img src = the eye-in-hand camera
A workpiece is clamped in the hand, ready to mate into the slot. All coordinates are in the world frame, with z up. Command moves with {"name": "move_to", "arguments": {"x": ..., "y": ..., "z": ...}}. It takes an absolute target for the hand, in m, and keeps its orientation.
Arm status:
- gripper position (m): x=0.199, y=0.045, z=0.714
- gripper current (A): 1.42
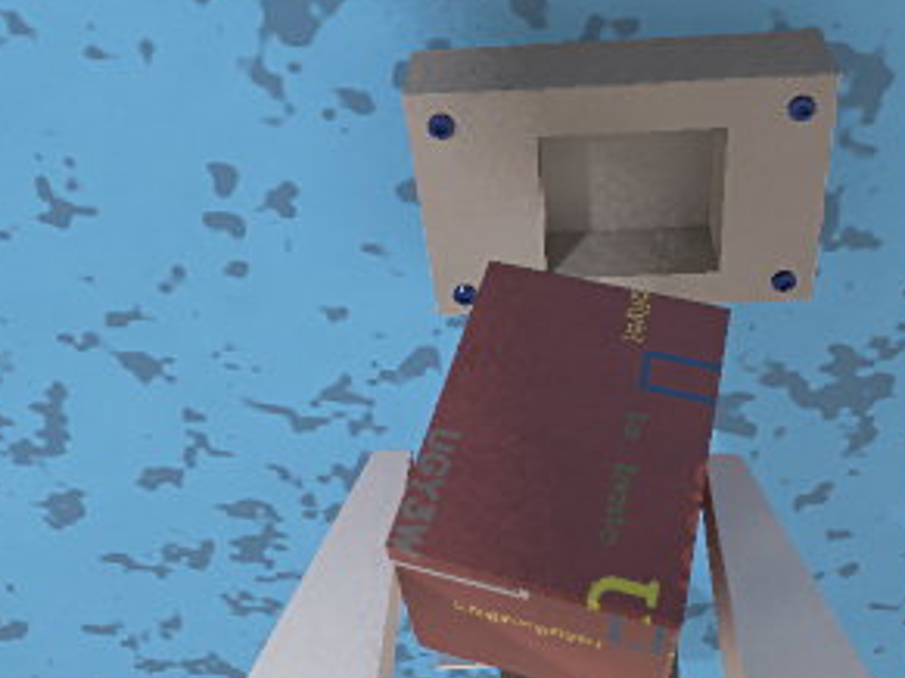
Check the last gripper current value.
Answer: 1.42 A
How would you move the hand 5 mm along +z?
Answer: {"name": "move_to", "arguments": {"x": 0.199, "y": 0.045, "z": 0.719}}
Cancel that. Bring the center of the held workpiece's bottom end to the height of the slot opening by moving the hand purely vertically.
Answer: {"name": "move_to", "arguments": {"x": 0.199, "y": 0.045, "z": 0.677}}
